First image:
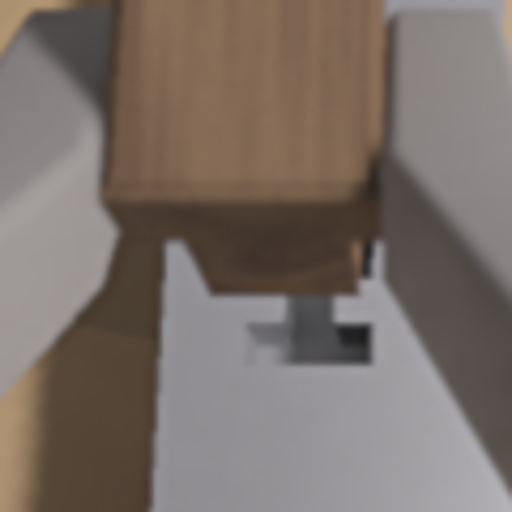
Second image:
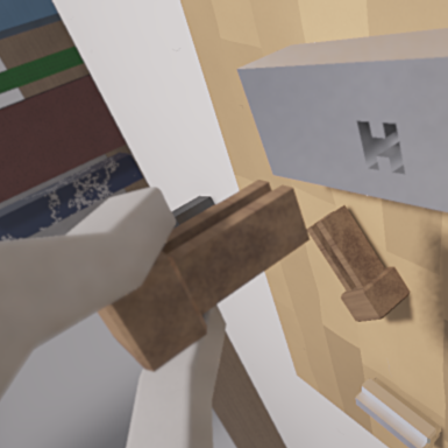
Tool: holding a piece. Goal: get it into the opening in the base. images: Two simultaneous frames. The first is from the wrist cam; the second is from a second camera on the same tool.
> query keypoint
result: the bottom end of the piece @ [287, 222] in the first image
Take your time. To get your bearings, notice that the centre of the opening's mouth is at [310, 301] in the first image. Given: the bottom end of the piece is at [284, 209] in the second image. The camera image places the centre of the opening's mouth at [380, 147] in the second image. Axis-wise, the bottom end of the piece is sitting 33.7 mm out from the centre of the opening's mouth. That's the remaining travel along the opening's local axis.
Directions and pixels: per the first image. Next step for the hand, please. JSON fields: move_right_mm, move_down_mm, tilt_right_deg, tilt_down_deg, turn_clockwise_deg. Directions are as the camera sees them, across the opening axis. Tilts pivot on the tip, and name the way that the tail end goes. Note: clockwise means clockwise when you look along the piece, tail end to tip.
{"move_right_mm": 0.0, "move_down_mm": 0.2, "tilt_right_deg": 0, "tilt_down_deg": 0, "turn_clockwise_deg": 0}
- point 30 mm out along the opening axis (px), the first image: [290, 234]
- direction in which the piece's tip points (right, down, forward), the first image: [-0.01, 0.39, 0.92]
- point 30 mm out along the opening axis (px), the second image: [296, 201]
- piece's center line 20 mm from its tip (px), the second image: [213, 254]
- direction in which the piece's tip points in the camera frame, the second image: [0.71, -0.53, 0.45]
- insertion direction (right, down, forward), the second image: [0.71, -0.54, 0.45]
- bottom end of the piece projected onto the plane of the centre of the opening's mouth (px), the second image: [380, 147]
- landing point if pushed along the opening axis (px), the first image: [310, 299]
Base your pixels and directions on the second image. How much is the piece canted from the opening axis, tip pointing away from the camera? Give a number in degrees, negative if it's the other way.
0
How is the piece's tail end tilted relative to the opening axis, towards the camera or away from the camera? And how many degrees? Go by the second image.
0 degrees
